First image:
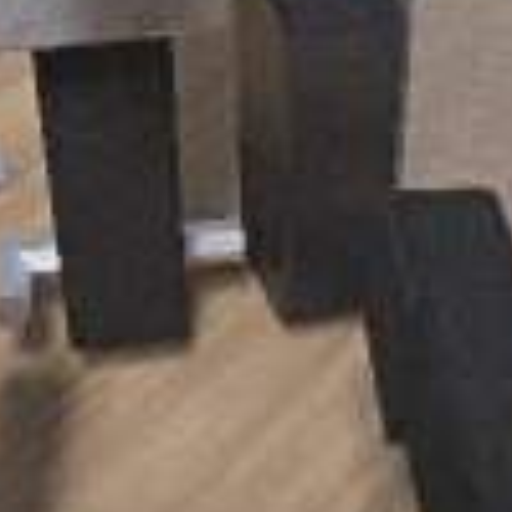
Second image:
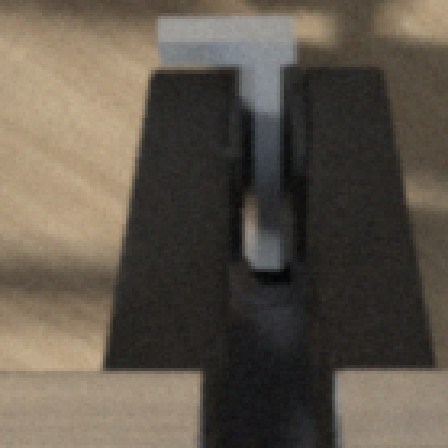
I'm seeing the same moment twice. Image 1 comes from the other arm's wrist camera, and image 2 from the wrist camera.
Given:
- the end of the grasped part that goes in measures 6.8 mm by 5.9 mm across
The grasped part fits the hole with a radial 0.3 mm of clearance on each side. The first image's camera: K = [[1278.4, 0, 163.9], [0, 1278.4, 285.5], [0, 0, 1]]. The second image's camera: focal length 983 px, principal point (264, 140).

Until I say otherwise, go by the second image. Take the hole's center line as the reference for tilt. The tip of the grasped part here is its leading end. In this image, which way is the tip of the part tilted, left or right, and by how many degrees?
Left, 7 degrees
